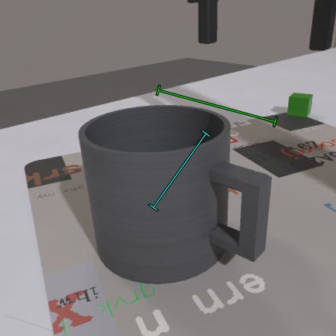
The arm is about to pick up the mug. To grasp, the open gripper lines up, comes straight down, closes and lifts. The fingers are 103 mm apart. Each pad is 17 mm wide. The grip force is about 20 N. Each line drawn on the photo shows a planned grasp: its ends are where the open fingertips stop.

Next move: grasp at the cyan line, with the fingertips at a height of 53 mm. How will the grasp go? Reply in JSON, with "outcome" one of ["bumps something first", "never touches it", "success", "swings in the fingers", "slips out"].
{"outcome": "success"}
